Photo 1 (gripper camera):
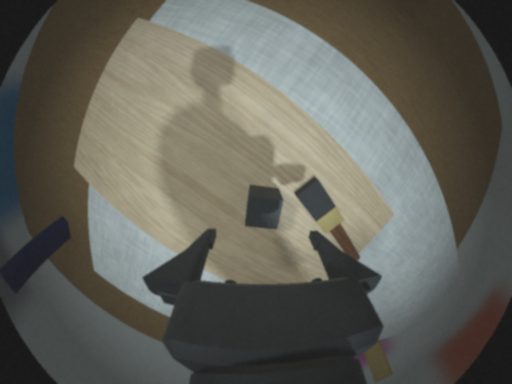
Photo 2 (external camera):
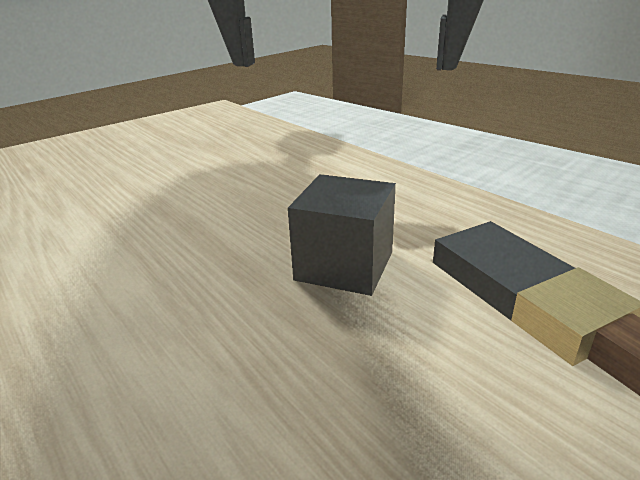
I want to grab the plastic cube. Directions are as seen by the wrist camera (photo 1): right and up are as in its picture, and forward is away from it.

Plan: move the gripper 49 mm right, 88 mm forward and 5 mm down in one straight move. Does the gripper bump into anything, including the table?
Yes

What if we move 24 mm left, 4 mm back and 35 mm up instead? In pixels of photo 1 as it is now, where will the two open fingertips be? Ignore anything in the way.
(183, 184) and (279, 187)

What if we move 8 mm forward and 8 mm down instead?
(219, 239) and (305, 240)

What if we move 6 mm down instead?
(216, 239) and (308, 241)

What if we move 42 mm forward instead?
(226, 222) and (296, 223)

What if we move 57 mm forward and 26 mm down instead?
(229, 242) and (292, 243)

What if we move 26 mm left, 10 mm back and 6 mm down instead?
(179, 240) and (277, 246)

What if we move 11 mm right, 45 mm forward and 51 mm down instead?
(238, 268) and (303, 267)

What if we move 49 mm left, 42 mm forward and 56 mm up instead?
(180, 167) and (247, 167)
